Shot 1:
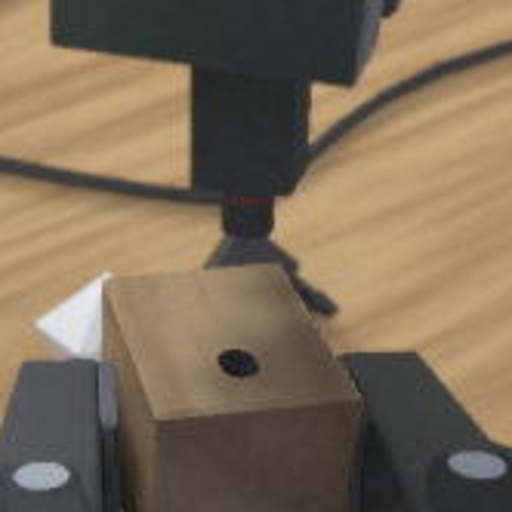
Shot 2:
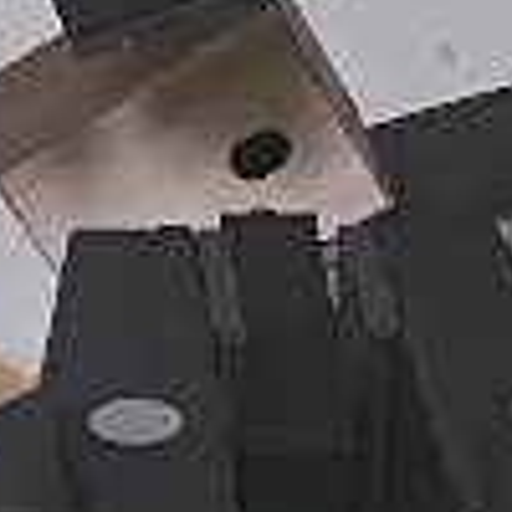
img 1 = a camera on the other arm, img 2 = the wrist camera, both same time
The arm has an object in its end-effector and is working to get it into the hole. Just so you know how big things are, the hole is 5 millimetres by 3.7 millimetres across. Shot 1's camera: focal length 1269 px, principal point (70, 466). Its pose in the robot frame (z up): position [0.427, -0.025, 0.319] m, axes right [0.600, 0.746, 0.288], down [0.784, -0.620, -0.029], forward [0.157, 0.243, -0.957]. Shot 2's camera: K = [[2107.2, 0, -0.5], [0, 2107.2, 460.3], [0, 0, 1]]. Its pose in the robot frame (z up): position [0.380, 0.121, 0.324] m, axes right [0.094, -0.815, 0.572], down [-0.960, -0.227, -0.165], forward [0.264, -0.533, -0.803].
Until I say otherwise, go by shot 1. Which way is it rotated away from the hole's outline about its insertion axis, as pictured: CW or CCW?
CCW
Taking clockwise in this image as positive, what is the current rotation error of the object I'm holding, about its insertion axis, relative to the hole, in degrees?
-60°
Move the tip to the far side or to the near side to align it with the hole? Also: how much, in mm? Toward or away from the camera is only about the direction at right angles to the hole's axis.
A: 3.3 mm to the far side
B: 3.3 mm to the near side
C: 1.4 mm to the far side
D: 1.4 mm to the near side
D
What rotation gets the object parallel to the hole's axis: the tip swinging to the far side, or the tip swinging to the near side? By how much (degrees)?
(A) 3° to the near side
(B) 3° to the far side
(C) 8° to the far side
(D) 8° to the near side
B
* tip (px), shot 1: (247, 230)
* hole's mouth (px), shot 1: (238, 363)
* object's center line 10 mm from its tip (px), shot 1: (250, 121)
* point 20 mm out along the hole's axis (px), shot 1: (256, 167)
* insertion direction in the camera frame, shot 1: [0.00, 0.79, 0.61]
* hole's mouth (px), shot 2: (259, 155)
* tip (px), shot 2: (261, 235)
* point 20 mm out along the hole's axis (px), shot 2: (291, 267)
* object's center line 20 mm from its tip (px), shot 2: (280, 383)
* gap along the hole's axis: 13.3 mm
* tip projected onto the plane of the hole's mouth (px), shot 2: (242, 163)
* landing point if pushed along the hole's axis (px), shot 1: (235, 355)
